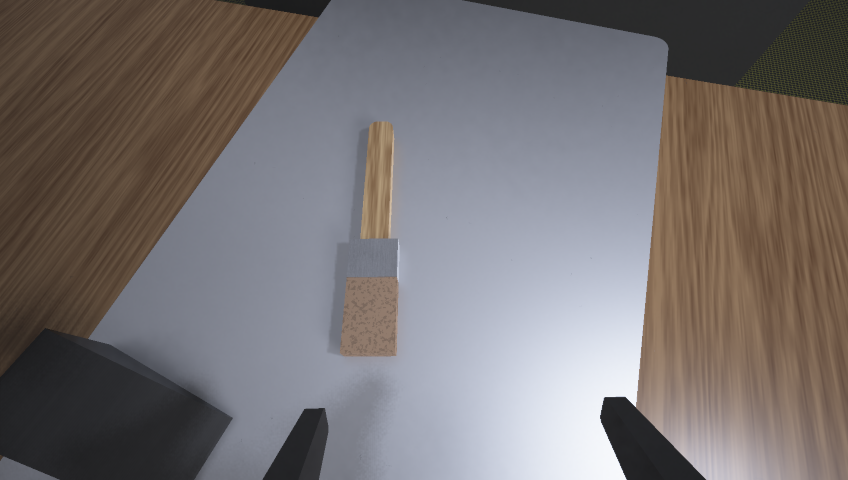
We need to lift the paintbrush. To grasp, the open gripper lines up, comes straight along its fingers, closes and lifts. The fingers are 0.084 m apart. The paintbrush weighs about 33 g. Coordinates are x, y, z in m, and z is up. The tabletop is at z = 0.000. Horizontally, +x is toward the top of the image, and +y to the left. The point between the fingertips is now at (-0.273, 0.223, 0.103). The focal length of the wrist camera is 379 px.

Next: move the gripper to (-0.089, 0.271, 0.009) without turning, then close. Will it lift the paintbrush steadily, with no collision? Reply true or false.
true

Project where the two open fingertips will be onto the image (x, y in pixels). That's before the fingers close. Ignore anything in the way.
(321, 146) and (433, 142)

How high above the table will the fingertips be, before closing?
0.009 m

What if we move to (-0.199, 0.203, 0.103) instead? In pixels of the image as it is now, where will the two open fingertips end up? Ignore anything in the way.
(398, 207) and (613, 199)

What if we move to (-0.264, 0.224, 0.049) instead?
(357, 397) and (546, 389)

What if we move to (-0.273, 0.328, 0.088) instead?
(35, 418) and (277, 409)
